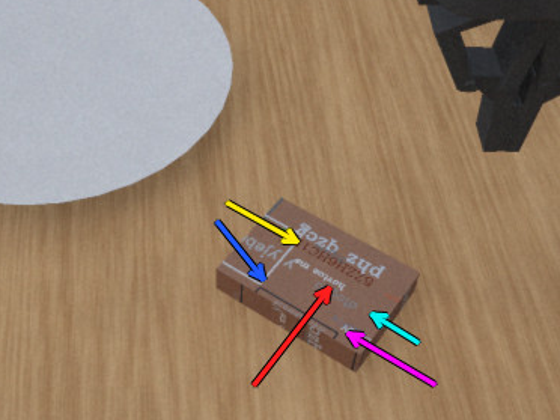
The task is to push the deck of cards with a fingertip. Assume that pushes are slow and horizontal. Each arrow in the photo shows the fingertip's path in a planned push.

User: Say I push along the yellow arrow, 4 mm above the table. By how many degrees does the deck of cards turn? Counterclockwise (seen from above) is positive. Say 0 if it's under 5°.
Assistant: -14
